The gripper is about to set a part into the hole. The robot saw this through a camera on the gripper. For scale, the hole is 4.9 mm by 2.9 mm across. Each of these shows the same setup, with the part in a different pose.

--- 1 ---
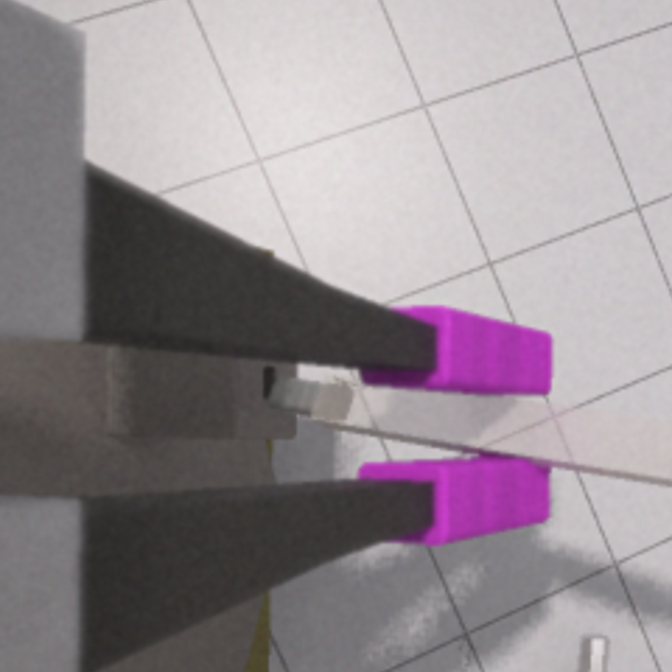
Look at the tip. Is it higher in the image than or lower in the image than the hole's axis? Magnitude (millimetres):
1.3 mm lower
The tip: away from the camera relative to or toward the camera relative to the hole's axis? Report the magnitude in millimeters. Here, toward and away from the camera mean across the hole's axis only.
2.5 mm toward
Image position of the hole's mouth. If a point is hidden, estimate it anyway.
(269, 383)
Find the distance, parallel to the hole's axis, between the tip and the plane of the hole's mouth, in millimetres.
3.1 mm

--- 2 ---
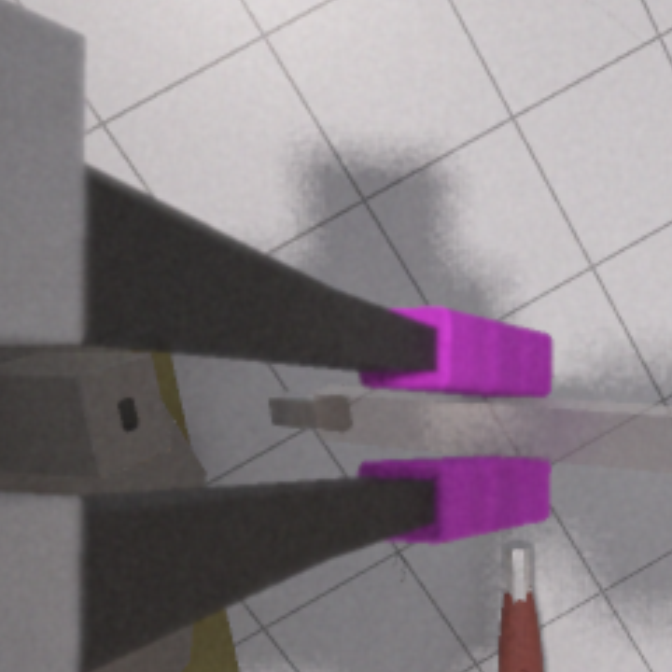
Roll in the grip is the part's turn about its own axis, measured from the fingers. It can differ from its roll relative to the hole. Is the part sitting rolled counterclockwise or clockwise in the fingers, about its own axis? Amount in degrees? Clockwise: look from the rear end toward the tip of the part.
19.6° counterclockwise
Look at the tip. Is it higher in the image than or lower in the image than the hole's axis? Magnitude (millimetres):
1.5 mm higher
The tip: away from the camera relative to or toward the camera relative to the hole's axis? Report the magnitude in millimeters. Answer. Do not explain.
0.5 mm toward
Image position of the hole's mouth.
(128, 414)
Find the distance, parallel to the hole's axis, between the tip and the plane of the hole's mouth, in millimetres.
26.3 mm

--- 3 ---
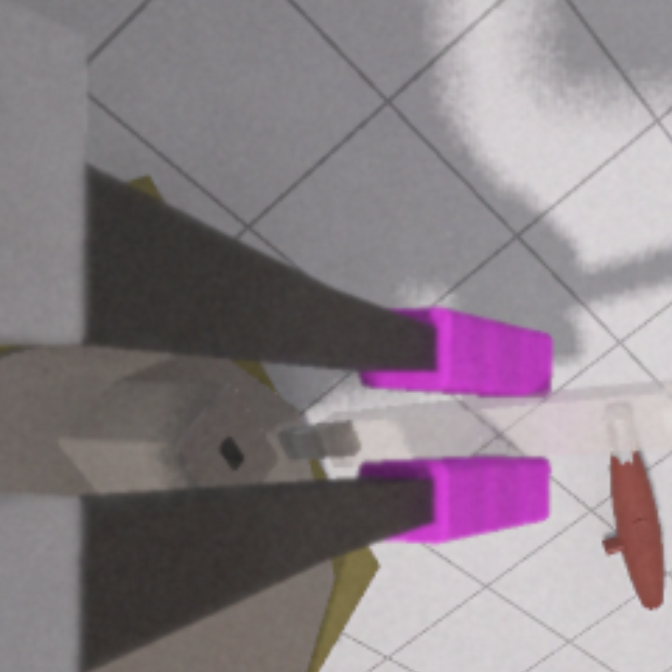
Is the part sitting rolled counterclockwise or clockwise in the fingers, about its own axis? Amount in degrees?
28.8° counterclockwise
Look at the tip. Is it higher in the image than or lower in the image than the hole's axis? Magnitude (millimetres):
1.8 mm higher
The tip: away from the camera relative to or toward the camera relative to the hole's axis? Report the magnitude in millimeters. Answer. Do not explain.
1.8 mm away
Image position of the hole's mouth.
(231, 453)
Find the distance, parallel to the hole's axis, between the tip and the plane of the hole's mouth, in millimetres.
8.0 mm

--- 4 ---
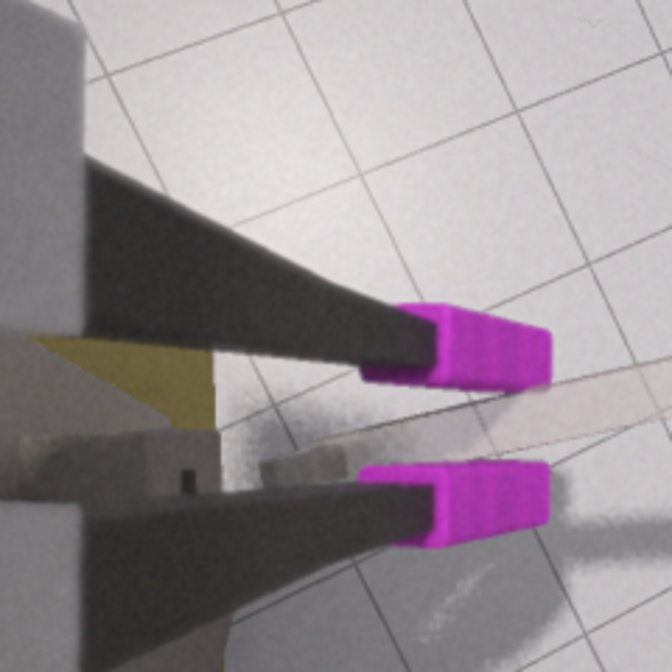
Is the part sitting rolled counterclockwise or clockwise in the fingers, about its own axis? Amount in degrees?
0.6° clockwise
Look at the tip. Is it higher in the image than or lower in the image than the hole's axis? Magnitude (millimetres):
1.0 mm higher
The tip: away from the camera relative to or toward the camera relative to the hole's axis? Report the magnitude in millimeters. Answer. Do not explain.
2.1 mm away
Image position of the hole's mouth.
(188, 487)
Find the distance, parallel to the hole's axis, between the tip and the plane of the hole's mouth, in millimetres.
10.7 mm

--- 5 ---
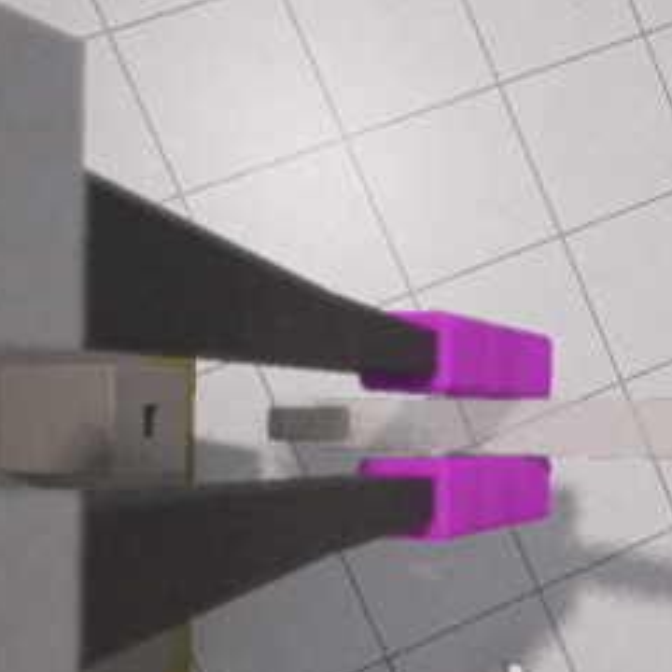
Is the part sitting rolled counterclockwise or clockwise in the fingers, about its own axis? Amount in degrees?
0.0°
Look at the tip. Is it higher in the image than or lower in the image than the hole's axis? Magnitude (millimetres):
0.0 mm
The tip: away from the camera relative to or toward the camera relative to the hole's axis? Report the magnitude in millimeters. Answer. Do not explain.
0.0 mm
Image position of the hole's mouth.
(152, 421)
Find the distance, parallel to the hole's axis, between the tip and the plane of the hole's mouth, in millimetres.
21.0 mm

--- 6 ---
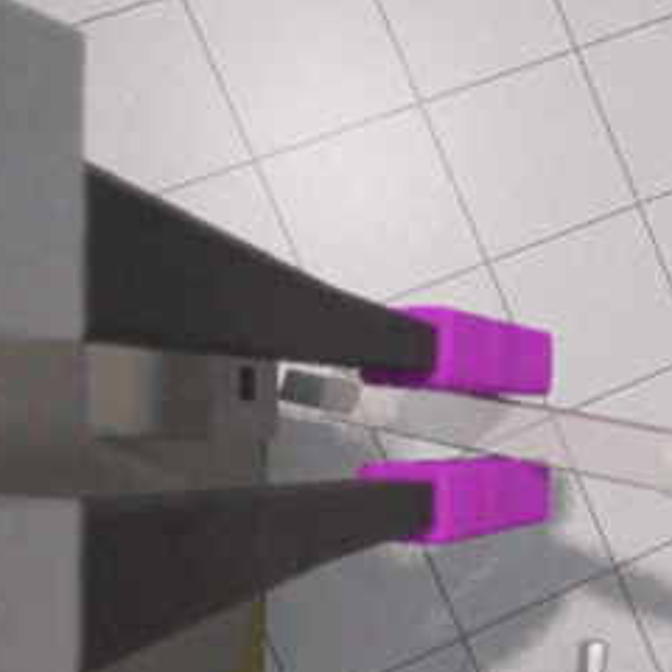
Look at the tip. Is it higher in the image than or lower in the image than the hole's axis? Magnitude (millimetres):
0.2 mm lower
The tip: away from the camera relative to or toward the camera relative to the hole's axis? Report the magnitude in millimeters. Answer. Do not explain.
2.2 mm away
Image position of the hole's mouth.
(247, 383)
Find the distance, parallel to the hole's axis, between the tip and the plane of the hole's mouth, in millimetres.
5.1 mm

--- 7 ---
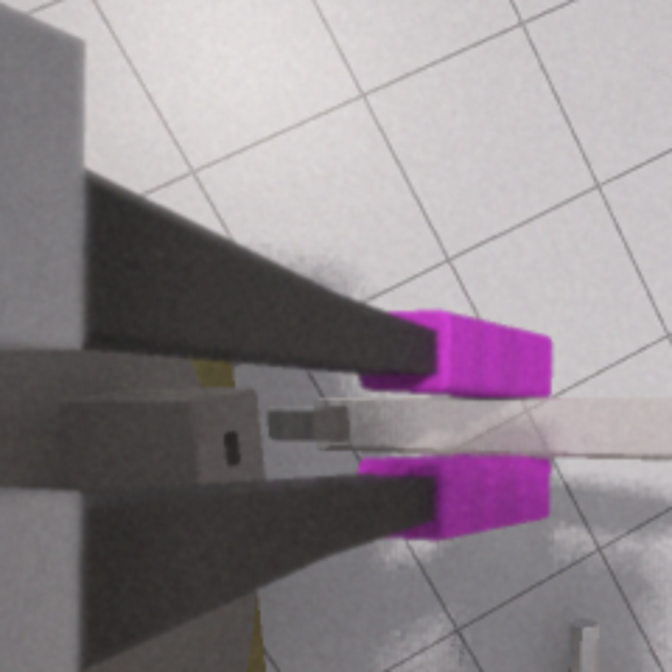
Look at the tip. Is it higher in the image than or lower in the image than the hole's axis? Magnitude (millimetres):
3.5 mm higher
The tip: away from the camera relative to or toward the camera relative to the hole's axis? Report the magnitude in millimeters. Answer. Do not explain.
1.2 mm away
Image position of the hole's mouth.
(232, 448)
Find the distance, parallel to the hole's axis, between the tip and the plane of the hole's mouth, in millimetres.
5.7 mm

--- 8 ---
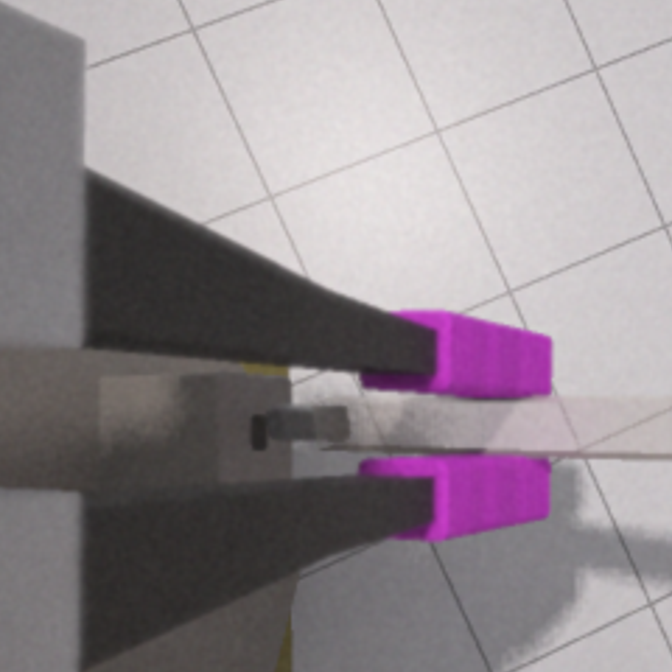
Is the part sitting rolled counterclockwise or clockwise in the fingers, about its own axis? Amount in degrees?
12.4° counterclockwise
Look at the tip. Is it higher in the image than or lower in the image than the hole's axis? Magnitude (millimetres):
1.2 mm higher
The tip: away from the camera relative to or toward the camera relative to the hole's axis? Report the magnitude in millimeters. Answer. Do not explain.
2.5 mm away
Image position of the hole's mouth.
(259, 432)
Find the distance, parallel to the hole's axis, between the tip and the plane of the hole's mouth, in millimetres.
0.3 mm
